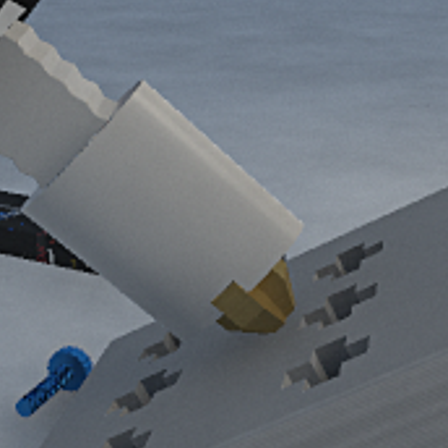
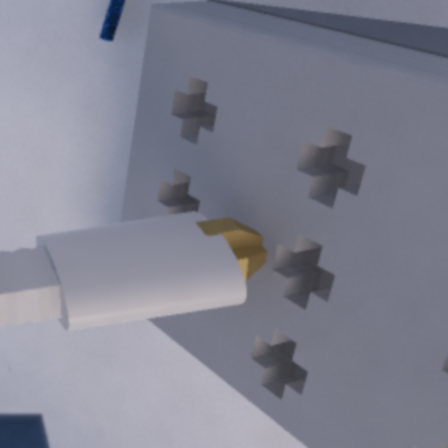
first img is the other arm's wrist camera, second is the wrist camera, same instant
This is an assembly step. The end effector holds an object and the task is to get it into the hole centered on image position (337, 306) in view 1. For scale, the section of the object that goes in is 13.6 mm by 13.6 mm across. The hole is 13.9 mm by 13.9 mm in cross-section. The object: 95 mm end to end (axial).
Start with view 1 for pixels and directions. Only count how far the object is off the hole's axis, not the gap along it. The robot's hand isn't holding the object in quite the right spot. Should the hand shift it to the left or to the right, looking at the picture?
It should shift it to the right.
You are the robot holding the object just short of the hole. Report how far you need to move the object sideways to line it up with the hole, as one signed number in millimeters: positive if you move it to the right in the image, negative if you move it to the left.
+9.1 mm
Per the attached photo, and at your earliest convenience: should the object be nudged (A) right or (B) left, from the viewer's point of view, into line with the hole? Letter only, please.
A
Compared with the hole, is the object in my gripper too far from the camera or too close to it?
It's too far from the camera.
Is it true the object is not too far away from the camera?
No
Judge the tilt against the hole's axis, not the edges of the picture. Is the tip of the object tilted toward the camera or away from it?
away
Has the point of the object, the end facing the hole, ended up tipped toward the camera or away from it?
Away from it
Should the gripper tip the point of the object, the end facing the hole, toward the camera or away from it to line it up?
Toward the camera
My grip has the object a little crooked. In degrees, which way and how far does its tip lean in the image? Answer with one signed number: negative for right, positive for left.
-19°
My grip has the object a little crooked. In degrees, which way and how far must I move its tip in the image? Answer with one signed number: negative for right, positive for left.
19°
